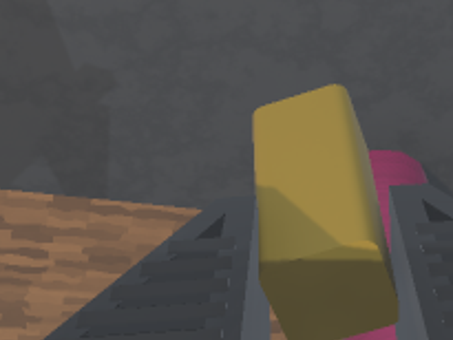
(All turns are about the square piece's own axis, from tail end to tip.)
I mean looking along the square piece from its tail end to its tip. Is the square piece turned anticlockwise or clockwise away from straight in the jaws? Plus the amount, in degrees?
14 degrees anticlockwise

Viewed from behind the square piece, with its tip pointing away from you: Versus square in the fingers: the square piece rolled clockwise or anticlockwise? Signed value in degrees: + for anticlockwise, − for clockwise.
14

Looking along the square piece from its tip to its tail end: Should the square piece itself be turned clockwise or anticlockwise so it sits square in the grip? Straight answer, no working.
anticlockwise
